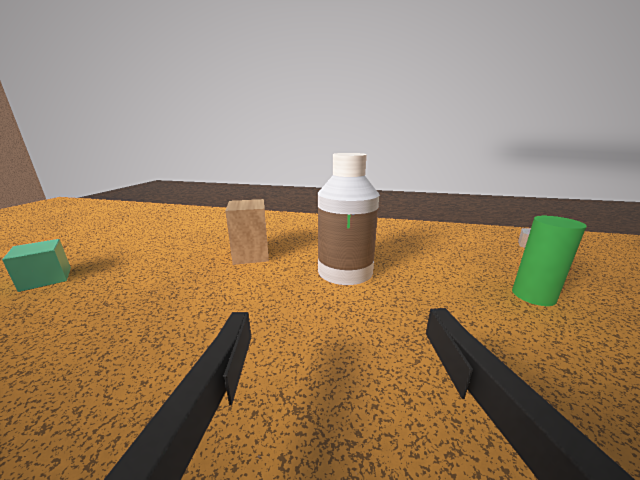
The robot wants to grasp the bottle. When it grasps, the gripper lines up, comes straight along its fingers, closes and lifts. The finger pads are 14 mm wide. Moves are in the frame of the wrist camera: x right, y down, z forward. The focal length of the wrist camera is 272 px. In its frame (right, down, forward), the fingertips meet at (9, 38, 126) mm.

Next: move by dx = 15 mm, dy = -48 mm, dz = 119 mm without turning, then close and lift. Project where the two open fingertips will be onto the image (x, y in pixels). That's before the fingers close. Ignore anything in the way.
(300, 229) and (391, 228)

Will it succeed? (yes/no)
yes

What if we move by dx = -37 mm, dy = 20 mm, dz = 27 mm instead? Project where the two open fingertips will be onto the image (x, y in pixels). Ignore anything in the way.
(196, 346) and (343, 342)

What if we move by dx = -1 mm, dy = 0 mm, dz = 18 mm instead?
(256, 314) and (412, 311)

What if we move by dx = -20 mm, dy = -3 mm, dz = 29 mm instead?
(227, 303) and (372, 301)
